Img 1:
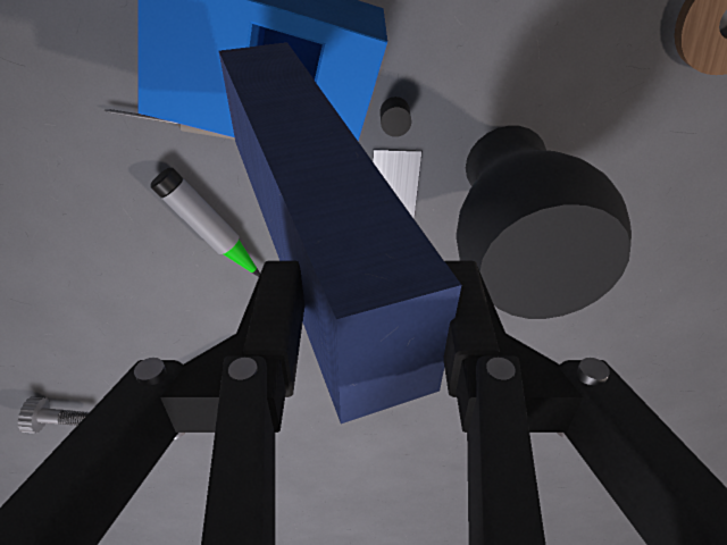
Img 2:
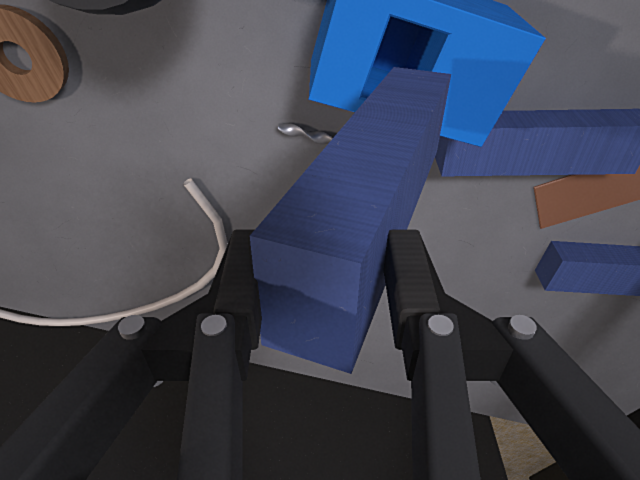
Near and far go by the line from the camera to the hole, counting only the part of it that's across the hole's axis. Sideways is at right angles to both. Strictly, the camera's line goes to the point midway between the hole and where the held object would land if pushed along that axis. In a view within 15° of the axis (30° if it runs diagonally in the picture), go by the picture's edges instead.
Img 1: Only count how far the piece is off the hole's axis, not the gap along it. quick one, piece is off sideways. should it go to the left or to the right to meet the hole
to the right
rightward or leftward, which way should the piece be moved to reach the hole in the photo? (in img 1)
rightward
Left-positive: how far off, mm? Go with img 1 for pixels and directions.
4.7 mm
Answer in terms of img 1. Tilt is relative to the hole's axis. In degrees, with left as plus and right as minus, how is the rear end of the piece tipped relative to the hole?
-20.1°
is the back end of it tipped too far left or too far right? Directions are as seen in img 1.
right
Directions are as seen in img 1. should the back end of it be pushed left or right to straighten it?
left
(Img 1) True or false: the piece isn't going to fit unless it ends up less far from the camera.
False
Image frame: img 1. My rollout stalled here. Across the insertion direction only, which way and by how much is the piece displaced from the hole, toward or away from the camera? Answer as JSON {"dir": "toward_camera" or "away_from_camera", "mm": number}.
{"dir": "toward_camera", "mm": 4.7}
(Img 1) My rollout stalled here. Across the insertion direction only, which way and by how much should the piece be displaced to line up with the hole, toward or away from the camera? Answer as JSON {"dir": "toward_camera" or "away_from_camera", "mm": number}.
{"dir": "away_from_camera", "mm": 4.7}
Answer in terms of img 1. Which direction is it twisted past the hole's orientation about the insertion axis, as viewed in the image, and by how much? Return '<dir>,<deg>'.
counterclockwise,16.0
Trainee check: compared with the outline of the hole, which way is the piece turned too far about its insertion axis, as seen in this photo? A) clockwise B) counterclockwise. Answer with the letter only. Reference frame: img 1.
B
